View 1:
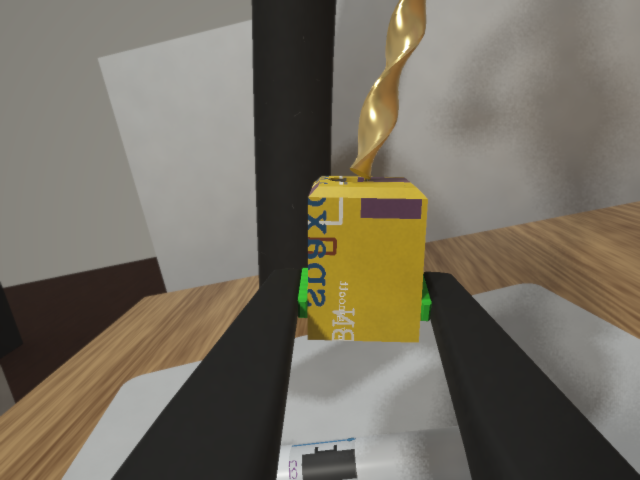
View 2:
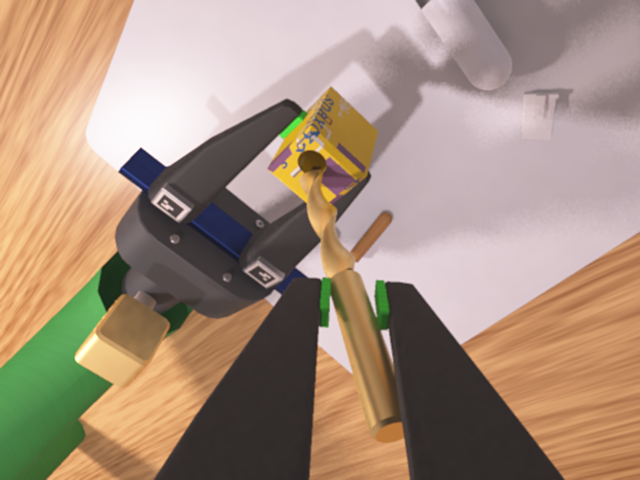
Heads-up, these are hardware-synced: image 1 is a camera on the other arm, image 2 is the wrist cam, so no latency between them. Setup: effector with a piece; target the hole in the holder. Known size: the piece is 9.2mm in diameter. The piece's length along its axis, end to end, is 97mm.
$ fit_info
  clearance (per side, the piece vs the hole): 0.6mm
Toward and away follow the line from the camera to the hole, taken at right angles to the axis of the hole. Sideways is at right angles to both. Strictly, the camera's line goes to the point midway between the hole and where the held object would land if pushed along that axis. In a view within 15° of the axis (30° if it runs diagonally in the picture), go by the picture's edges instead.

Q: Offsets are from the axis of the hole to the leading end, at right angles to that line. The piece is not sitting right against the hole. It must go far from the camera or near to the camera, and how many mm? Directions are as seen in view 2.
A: Near to the camera, by 4.0 mm.
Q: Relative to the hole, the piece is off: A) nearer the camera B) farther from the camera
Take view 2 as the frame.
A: B
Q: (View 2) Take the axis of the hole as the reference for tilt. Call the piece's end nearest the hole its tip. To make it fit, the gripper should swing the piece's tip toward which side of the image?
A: Right
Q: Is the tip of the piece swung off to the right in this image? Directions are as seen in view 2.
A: No.
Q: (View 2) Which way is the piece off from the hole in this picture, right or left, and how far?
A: Right, 1.4 mm
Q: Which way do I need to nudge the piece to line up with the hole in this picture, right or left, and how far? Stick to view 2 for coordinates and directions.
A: Left, 1.4 mm
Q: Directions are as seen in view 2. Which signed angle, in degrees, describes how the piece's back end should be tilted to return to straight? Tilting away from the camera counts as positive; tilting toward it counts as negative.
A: +9°
